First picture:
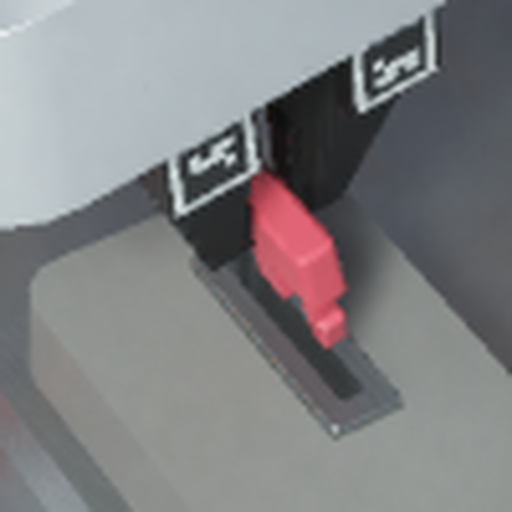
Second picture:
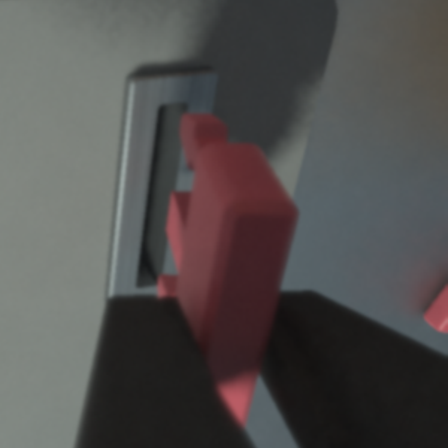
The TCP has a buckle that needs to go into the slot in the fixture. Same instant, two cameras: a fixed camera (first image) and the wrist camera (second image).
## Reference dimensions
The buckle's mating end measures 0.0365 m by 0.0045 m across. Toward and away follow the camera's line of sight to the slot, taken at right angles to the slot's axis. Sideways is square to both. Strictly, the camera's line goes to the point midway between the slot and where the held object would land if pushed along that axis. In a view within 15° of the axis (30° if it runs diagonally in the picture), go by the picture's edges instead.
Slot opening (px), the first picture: (294, 325)
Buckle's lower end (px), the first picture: (284, 280)
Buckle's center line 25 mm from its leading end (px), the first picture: (257, 199)
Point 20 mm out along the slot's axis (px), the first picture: (302, 249)
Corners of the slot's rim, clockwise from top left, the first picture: (224, 263), (249, 252), (366, 390), (342, 402)
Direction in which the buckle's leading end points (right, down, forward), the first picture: [0.20, 0.57, 0.80]
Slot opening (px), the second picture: (159, 202)
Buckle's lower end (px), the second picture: (183, 209)
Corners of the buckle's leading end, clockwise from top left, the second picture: (182, 113), (214, 113), (184, 292), (157, 291)
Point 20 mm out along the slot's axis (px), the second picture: (218, 273)
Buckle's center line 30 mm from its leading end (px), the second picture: (228, 343)
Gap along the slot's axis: 0.84 cm
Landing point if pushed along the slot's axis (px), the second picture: (160, 183)
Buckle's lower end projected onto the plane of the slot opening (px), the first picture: (281, 312)
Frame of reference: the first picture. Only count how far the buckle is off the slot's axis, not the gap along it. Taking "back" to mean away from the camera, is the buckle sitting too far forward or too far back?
too far back
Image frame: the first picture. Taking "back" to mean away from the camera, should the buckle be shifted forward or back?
forward
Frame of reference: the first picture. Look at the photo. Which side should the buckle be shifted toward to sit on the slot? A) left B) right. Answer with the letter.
B
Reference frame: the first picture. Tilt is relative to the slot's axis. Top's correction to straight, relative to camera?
10° away from the camera.
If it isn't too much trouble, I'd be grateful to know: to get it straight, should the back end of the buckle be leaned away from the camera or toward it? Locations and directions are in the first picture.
Away
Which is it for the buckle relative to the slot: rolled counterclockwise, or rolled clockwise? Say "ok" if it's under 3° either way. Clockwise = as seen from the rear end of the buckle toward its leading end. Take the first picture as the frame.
ok
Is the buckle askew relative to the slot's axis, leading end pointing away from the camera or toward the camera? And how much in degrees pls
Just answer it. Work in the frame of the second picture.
Away, 11°
